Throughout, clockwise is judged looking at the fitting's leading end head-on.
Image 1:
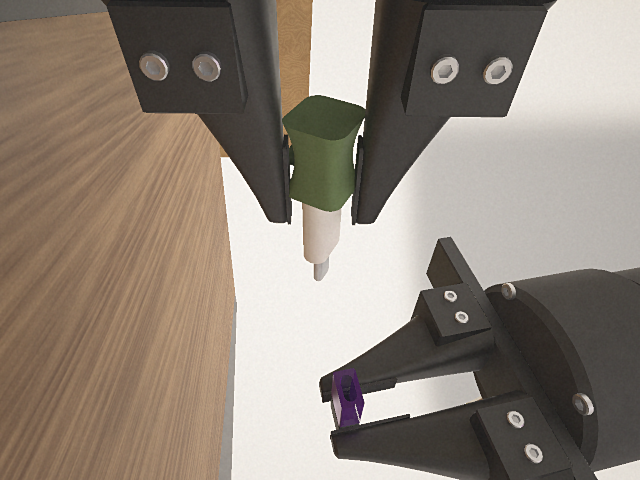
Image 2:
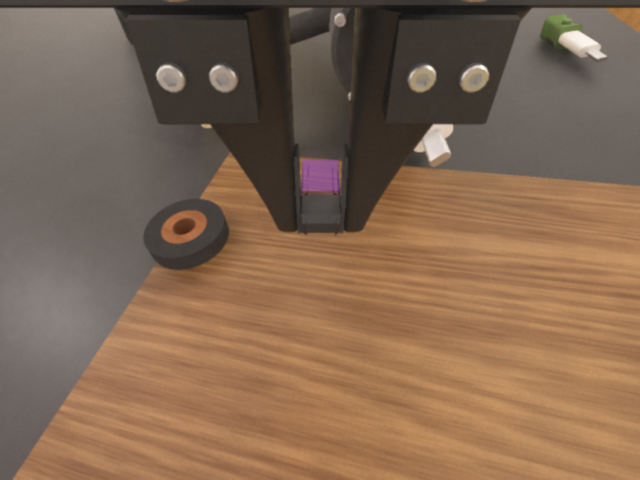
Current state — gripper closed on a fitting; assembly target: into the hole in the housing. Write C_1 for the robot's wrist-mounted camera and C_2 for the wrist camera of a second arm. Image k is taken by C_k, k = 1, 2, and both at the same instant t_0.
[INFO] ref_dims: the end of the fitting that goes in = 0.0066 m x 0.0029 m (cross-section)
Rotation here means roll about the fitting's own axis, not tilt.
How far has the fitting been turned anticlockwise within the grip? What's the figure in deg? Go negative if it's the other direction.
+28.1
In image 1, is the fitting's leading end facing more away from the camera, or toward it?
away
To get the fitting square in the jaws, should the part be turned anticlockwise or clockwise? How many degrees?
28.1 degrees clockwise
